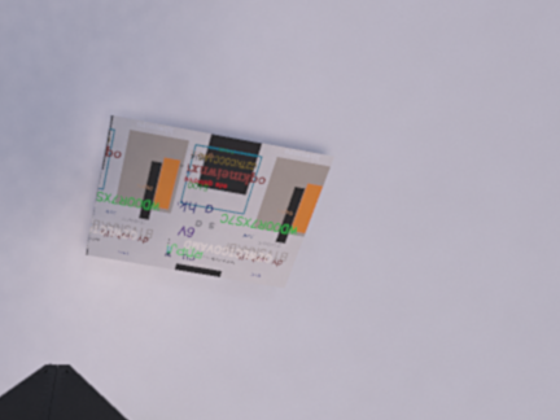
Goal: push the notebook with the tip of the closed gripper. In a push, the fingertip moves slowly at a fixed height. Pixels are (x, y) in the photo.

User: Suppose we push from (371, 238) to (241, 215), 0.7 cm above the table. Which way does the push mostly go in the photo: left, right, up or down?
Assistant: left

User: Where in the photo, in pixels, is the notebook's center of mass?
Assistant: (202, 206)

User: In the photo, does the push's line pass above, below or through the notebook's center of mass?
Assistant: Through it

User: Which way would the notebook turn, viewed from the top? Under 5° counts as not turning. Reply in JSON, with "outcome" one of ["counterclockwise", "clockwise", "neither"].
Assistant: {"outcome": "neither"}
